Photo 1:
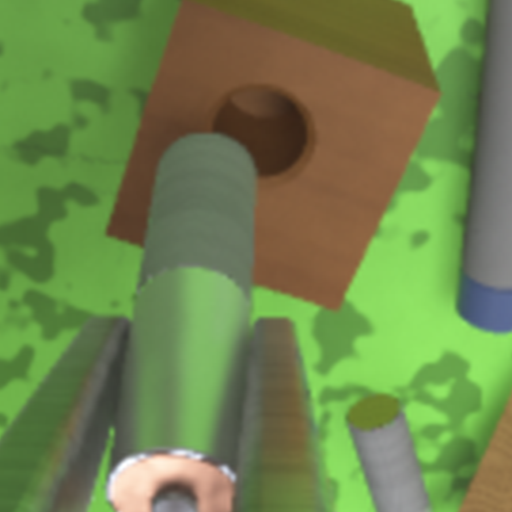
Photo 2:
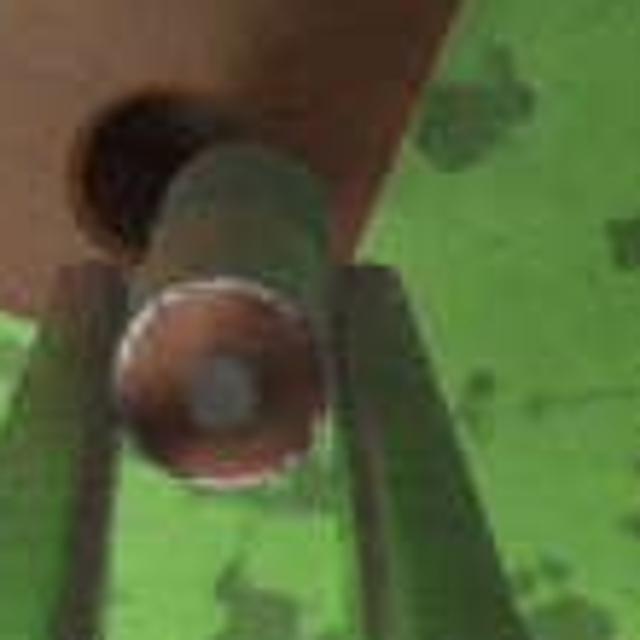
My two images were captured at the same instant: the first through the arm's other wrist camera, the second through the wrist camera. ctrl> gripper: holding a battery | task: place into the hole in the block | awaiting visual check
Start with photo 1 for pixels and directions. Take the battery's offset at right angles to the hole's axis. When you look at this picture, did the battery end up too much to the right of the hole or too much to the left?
left

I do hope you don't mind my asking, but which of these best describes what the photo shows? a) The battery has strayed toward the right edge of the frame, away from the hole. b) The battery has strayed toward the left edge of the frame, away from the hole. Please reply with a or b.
b

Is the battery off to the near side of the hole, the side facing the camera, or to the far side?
far

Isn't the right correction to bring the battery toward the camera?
Yes

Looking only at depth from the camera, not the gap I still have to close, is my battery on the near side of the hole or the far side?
It's on the far side.

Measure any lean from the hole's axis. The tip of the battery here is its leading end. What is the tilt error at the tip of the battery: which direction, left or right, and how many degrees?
Left, 3°

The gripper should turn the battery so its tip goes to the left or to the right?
So the tip goes to the right.

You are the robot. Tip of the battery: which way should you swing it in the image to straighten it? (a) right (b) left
a

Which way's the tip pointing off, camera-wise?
Toward the camera.

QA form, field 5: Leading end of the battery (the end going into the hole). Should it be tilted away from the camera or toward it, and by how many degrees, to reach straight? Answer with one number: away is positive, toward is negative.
7°
